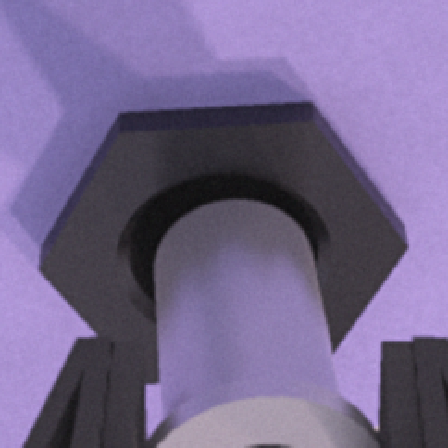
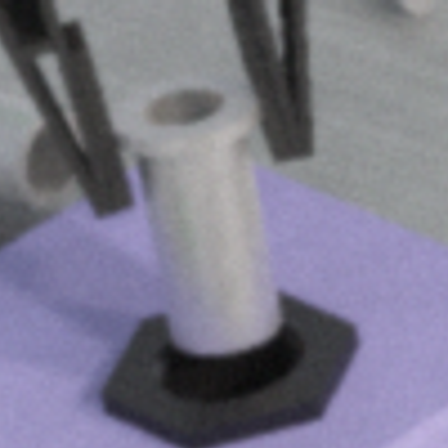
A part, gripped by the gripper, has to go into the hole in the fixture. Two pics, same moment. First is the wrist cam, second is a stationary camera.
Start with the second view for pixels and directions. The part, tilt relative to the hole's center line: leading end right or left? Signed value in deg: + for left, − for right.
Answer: 1

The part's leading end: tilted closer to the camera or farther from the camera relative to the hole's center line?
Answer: Closer

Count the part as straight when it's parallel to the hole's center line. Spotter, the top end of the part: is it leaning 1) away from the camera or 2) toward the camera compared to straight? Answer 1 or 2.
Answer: 1

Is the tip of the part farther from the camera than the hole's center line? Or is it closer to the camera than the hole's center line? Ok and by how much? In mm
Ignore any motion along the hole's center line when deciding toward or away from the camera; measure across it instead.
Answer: Farther, 1.6 mm

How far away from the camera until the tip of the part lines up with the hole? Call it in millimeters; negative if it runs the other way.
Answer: -1.6
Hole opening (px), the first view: [224, 259]
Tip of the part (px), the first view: [233, 268]
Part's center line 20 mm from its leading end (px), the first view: [253, 424]
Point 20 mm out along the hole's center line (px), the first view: [234, 432]
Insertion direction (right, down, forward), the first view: [-0.06, -0.50, 0.87]
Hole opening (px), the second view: [228, 358]
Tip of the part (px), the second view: [226, 328]
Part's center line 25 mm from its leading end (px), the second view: [188, 133]
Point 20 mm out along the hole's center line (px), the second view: [195, 213]
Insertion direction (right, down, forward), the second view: [0.13, 0.76, 0.64]
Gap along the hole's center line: 3.1 mm
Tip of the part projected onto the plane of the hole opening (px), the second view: [231, 350]
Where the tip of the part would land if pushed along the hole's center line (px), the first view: [232, 244]

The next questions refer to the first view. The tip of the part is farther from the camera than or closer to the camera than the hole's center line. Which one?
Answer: Closer

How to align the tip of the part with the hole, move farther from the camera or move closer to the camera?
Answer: Farther

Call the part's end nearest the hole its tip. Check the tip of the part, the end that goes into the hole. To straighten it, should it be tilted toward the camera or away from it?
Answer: Toward the camera
